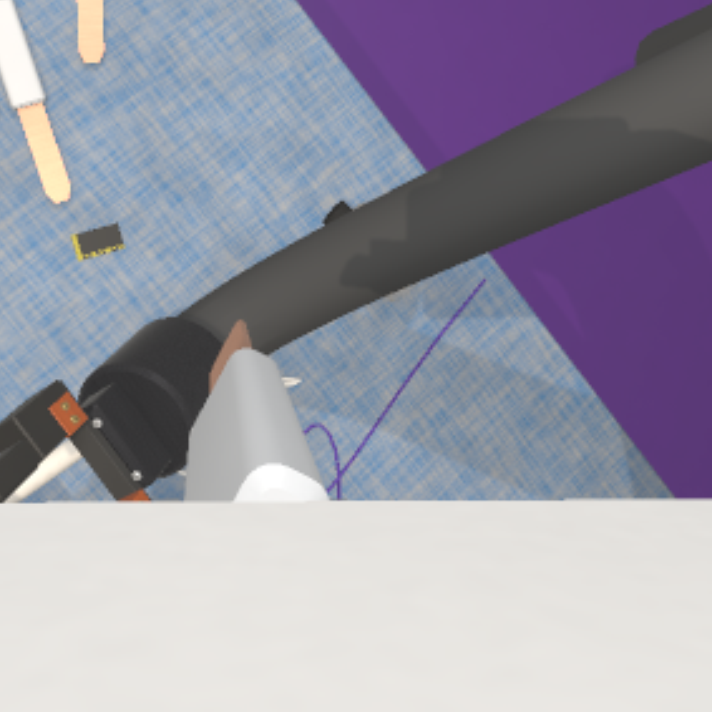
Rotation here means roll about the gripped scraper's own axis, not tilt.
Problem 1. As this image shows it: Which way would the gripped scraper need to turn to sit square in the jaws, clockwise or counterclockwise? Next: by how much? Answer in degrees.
Counterclockwise, 28°
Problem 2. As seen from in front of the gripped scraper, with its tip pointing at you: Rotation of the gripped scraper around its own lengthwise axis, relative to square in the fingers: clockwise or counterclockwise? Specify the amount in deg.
Counterclockwise, 28°
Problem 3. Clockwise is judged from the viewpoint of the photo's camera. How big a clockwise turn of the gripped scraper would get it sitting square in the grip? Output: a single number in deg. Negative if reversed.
-28
